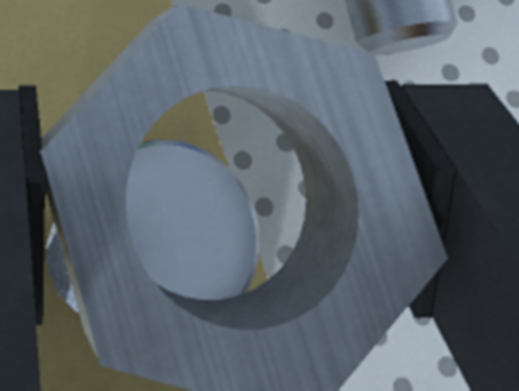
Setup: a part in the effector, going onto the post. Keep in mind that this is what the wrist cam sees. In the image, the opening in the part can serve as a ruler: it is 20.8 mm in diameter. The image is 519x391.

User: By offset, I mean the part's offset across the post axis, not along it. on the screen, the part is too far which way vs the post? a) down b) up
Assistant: b
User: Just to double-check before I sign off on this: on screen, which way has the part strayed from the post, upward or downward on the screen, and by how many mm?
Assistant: Upward, 3.8 mm
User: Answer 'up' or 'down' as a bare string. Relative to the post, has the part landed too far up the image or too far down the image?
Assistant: up
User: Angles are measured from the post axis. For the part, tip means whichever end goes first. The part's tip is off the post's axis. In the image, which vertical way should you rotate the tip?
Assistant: Down
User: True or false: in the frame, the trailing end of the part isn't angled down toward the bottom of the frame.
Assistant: False
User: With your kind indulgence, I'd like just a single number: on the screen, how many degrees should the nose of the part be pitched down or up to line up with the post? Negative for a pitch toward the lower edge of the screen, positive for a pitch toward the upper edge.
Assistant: -8°
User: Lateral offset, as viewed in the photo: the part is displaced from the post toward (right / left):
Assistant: Right
